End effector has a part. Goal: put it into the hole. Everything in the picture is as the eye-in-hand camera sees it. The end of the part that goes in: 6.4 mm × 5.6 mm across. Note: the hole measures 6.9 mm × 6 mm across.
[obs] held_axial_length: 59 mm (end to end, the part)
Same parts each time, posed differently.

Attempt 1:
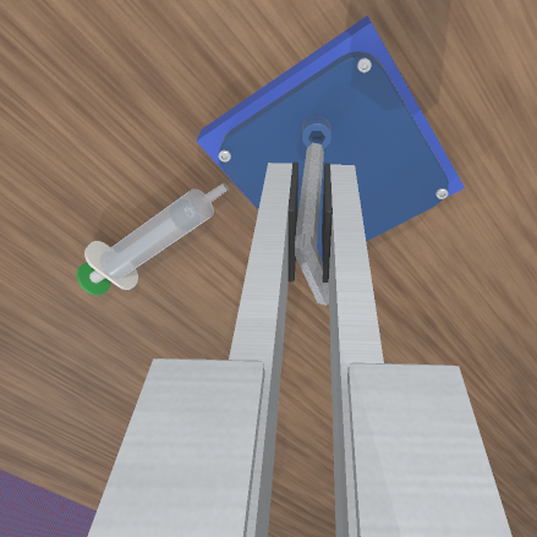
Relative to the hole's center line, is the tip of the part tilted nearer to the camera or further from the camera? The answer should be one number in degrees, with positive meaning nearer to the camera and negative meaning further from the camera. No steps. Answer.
2
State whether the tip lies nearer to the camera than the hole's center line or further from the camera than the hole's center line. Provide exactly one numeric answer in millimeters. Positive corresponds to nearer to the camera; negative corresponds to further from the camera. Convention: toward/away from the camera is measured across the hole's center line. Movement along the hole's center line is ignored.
1.2

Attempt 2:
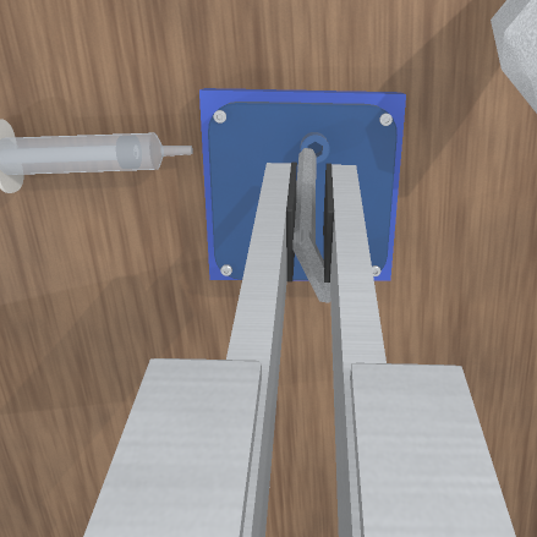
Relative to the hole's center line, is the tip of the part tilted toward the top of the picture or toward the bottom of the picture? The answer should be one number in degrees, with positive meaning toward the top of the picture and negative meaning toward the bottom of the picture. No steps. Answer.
14
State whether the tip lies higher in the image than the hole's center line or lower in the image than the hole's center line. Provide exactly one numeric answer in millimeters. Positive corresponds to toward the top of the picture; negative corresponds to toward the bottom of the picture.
0.9
